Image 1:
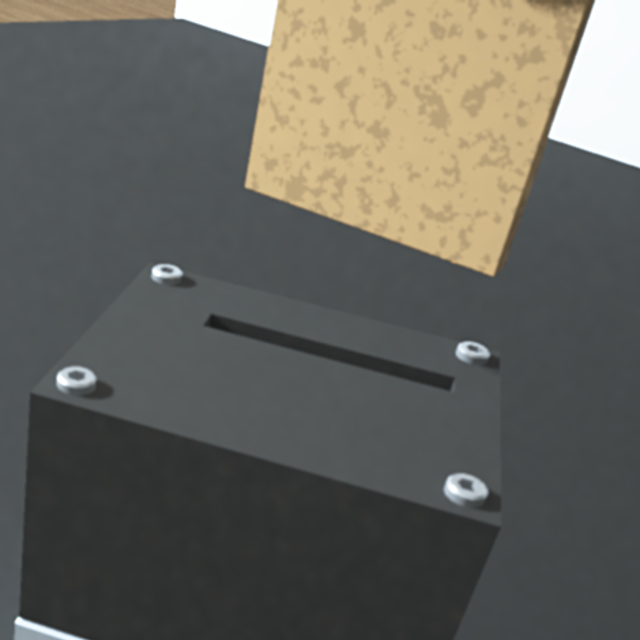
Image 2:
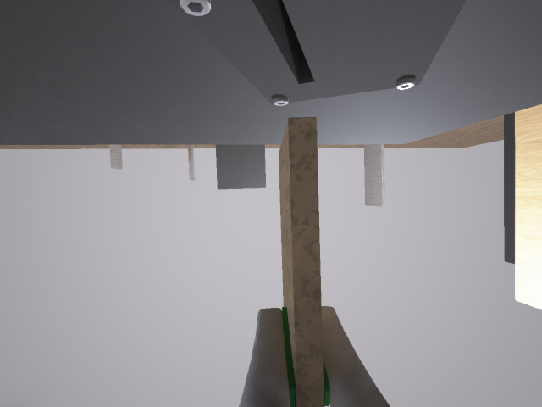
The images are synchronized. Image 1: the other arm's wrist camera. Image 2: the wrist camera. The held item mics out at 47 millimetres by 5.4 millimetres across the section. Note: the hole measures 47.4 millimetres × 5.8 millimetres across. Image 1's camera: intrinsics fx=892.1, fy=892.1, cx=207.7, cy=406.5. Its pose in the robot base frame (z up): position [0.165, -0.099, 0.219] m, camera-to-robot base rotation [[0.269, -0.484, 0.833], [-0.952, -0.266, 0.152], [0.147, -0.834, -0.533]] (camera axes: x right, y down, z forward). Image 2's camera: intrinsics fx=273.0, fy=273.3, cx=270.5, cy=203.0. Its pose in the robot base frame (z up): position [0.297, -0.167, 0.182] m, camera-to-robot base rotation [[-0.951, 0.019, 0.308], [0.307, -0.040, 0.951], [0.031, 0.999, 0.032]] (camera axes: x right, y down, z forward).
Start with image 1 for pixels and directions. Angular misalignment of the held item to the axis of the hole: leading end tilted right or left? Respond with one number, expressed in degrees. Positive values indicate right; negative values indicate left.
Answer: 0

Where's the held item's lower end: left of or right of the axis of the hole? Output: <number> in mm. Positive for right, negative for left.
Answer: +1.3

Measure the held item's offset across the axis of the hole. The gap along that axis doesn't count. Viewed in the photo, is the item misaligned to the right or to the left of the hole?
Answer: Right

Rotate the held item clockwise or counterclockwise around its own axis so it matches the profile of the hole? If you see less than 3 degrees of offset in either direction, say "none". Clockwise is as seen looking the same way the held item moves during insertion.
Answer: counterclockwise

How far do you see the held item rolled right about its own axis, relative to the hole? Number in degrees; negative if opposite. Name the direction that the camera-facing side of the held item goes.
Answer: -18

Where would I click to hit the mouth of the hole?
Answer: (328, 351)

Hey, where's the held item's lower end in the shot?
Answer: (367, 226)

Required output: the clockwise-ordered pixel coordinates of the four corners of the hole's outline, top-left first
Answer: (211, 313), (455, 377), (454, 392), (202, 325)

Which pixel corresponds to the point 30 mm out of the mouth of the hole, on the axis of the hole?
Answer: (367, 197)

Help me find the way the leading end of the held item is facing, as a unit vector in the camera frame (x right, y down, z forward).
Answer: [-0.14, 0.83, 0.53]

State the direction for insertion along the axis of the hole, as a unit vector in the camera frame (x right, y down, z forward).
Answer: [-0.15, 0.83, 0.53]

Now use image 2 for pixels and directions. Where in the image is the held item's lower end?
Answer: (291, 140)

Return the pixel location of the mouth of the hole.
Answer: (291, 50)

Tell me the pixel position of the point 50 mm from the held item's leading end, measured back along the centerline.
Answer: (296, 319)

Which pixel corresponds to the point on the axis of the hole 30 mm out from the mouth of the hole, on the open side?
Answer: (294, 159)

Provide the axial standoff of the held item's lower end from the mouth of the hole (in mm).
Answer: 25.0 mm

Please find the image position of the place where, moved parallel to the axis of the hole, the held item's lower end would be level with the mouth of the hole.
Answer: (289, 48)

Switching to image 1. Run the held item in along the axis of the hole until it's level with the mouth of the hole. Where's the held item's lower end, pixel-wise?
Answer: (335, 352)
